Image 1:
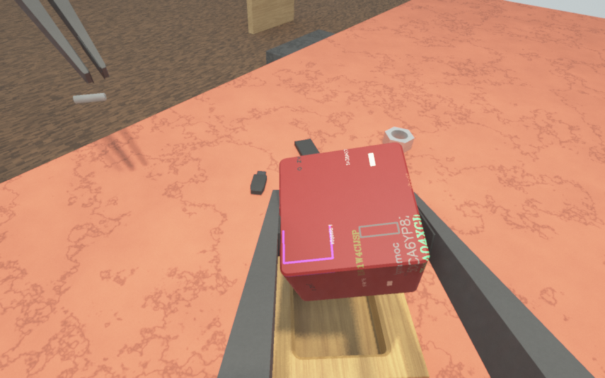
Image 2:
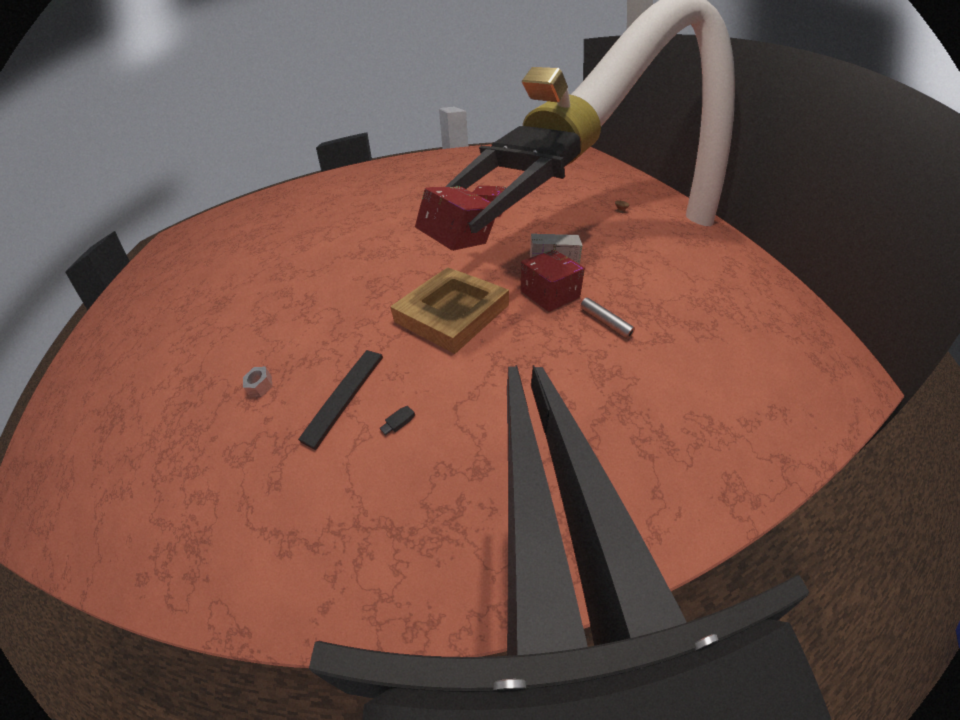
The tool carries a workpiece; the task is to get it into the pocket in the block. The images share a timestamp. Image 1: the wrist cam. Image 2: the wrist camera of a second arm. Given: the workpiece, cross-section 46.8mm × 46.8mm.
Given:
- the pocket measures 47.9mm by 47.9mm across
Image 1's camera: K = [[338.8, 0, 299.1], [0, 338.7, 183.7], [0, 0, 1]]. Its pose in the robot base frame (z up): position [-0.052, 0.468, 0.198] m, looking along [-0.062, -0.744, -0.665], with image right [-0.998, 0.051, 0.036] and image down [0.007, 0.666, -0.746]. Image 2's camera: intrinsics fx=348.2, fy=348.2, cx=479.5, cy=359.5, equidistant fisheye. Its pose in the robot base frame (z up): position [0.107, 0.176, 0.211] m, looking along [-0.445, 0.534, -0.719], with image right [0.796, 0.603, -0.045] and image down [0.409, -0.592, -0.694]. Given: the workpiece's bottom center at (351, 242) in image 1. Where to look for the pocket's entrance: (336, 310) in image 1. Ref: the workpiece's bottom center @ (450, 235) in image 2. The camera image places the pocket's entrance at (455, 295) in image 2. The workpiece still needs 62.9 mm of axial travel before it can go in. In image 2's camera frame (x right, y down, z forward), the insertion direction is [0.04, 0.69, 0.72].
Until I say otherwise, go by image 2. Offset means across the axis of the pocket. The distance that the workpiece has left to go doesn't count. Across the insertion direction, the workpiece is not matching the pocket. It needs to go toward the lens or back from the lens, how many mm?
Toward the lens, 1.0 mm.
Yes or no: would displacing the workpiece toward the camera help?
Yes
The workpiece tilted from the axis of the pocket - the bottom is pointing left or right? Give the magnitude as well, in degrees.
Left, 21 deg
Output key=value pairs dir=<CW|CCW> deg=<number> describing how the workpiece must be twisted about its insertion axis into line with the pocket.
dir=CCW deg=2
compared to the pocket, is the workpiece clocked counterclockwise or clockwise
clockwise
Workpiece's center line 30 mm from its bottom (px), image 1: (346, 211)
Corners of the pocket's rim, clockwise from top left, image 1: (292, 274), (369, 272), (388, 352), (295, 355)
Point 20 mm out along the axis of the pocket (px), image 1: (340, 290)
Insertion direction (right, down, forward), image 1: [-0.04, 0.75, 0.66]
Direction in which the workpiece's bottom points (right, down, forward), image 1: [0.19, 0.52, 0.84]
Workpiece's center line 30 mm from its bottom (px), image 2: (460, 203)
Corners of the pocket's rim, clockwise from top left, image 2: (420, 299), (452, 276), (490, 290), (458, 316)
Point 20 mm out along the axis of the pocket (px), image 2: (453, 277)
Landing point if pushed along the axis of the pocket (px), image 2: (456, 294)
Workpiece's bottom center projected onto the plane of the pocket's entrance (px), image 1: (335, 313)
